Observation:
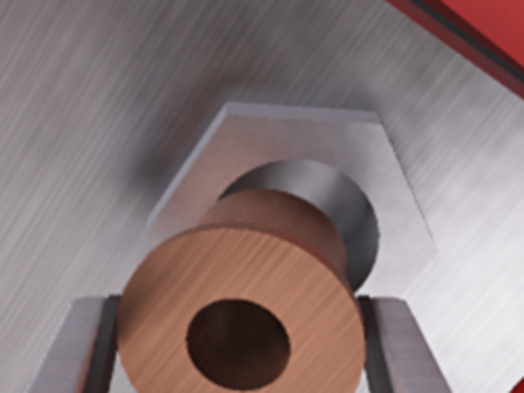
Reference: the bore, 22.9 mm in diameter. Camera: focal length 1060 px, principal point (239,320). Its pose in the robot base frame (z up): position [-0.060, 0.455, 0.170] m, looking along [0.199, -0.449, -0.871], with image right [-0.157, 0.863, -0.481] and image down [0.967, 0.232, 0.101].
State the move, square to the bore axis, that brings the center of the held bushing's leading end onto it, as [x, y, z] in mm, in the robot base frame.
[-2.6, 2.9, -0.9]
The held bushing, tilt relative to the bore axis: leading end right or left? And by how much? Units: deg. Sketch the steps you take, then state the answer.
Leading end at (266,264)
20 mm back along its center line: (240,339)
If it were straight, that would be at (270,340)
The difference has a component of 30.7 px left
At about 8.85 px/mm, that's 30.7 / 8.85 = 3.5 mm
Its back end leans asin(3.5 / 20) = 10° that way, so its leading end points right
Answer: Right, 10°
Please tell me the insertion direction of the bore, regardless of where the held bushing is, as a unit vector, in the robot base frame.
[-0.28, -0.51, -0.81]
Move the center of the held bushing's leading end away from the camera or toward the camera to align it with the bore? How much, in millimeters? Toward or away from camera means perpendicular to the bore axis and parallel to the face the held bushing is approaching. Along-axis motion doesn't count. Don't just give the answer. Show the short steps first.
Leading end at (266,264), bore at (292,242)
Gap along the axis ≈ 2.0 mm
Pushed straight in, it lands at (266,258)
Its miss has a component of 13.2 px away from the camera
Scale that way ≈ 6.98 px/mm
Offset = 13.2 / 6.98 = 1.9 mm
Answer: Toward, 1.9 mm
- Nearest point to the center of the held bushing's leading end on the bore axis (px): (292,249)
